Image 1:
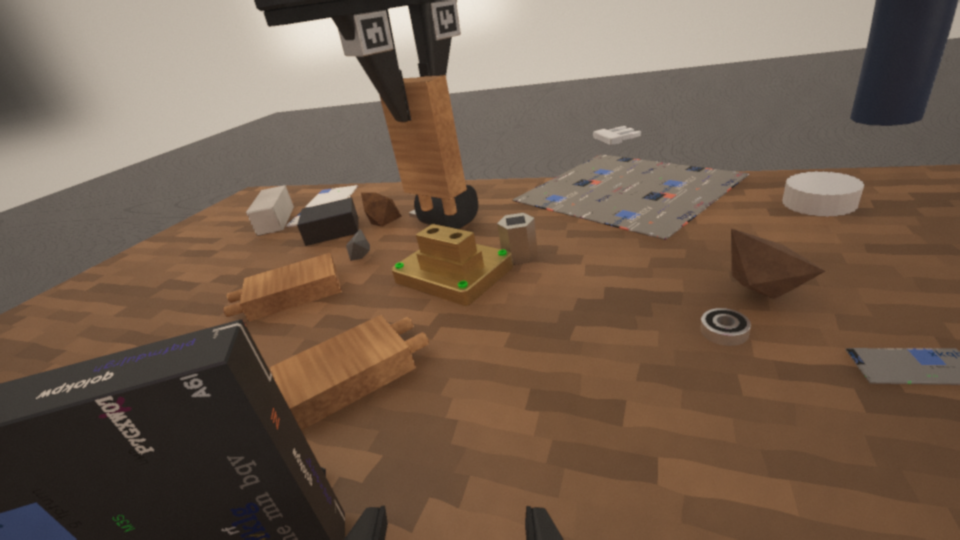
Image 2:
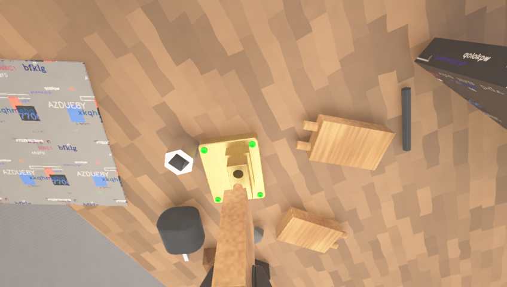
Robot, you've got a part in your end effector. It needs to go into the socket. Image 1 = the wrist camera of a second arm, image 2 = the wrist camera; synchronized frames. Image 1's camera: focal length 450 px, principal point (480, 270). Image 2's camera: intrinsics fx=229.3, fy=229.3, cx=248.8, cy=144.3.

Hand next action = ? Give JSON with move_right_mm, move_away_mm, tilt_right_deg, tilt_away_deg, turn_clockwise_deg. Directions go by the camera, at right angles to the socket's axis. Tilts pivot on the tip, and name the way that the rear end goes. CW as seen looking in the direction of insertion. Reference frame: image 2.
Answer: {"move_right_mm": -0.4, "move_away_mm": 0.4, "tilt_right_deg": 0, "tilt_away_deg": 0, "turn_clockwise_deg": 0}
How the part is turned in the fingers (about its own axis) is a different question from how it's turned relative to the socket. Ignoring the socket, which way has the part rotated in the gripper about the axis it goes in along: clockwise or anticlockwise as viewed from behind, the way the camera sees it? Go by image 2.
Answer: anticlockwise
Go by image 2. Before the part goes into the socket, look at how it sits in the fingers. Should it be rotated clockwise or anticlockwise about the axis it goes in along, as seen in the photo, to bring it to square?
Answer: It should be rotated clockwise.
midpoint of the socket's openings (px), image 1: (444, 233)
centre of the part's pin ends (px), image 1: (438, 210)
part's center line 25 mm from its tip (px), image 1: (430, 172)
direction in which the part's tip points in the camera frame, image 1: [0.16, 0.85, 0.50]
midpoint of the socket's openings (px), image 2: (240, 183)
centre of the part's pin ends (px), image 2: (240, 196)
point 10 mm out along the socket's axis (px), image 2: (239, 192)
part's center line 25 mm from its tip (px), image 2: (239, 223)
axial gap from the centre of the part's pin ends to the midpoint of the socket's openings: 16 mm
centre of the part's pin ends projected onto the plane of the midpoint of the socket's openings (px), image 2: (240, 183)
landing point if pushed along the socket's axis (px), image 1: (443, 233)
